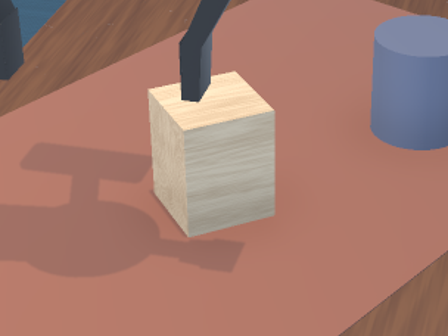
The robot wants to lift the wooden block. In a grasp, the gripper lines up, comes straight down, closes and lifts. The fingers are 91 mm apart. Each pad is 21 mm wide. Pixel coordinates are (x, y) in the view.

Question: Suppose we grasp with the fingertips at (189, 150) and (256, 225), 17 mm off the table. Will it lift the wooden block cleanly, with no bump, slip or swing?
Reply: Yes.
